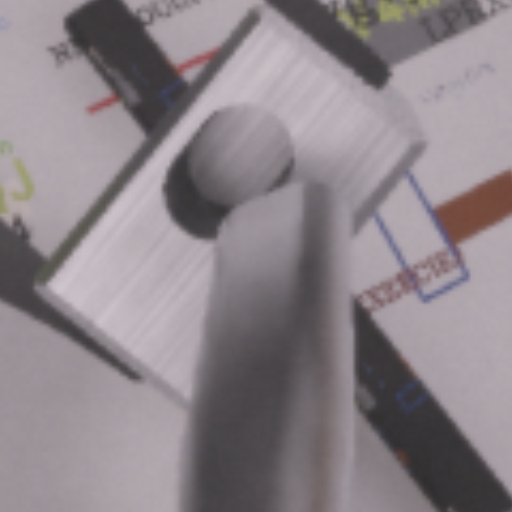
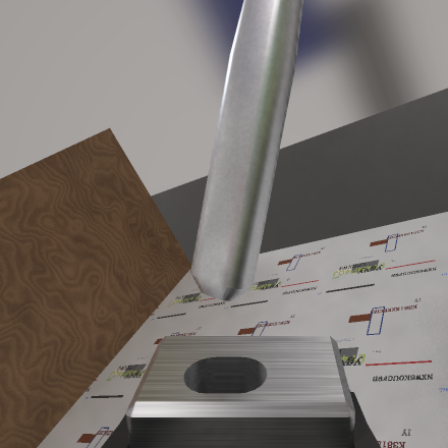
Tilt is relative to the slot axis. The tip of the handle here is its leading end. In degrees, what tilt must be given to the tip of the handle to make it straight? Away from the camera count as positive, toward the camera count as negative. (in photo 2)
+8°
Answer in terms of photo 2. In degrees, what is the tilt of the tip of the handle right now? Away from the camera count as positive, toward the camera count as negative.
-8°
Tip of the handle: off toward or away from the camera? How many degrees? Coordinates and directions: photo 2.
Toward, 8°
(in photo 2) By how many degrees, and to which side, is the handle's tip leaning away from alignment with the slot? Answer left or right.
12 degrees, left
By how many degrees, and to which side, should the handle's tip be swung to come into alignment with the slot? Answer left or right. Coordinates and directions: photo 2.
12 degrees, right
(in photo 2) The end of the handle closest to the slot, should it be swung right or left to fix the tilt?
It should be swung right.
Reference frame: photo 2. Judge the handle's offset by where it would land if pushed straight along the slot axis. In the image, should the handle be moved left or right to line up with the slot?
Right
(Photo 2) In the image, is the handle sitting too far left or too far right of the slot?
Left
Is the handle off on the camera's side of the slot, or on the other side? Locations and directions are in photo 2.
the other side
